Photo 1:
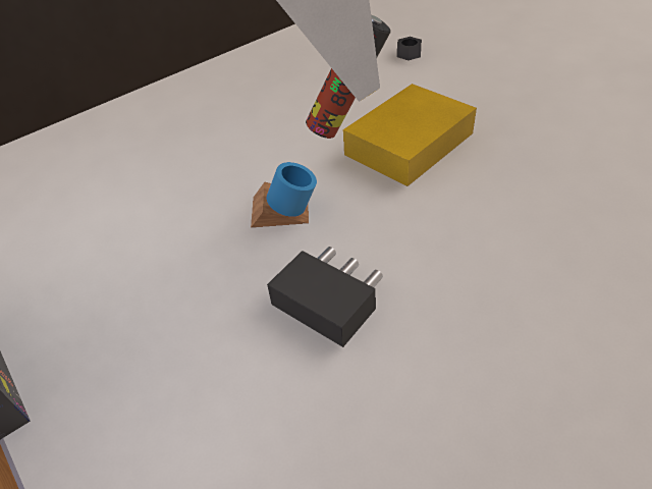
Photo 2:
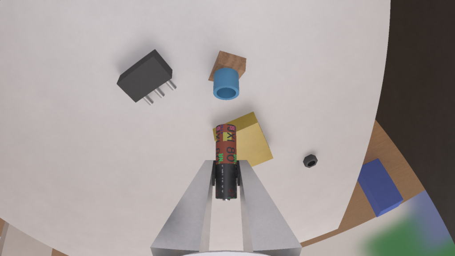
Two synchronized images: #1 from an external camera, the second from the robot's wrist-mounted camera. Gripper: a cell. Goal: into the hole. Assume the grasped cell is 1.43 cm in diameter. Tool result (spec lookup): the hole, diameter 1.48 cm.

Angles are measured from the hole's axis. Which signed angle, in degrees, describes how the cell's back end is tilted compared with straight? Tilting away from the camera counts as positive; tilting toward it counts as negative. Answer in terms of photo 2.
+5°
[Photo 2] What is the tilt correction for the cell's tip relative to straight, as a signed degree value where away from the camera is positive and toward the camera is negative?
+5°
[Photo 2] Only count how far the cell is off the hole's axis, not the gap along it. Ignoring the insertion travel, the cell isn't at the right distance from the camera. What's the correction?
Bring it closer to the camera.
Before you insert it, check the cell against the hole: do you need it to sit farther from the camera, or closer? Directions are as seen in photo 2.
Closer
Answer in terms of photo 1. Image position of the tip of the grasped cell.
[320, 128]
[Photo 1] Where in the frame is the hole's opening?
[296, 176]
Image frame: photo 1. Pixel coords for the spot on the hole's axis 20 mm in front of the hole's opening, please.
[310, 141]
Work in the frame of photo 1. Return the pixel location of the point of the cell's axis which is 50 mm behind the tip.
[374, 21]
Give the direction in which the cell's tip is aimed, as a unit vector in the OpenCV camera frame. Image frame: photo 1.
[-0.42, 0.68, 0.60]
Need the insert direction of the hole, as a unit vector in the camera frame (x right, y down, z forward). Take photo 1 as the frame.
[-0.34, 0.67, 0.66]
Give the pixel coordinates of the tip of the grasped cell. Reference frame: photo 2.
[226, 127]
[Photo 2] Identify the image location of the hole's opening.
[226, 93]
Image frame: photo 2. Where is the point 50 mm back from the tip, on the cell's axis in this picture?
[226, 198]
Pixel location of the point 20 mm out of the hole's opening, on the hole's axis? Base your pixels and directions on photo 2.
[226, 116]
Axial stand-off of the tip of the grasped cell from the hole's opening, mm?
27.4 mm
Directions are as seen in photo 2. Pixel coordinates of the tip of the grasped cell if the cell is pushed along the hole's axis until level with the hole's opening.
[226, 94]
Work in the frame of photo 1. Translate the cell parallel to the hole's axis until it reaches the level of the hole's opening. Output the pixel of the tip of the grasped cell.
[300, 176]
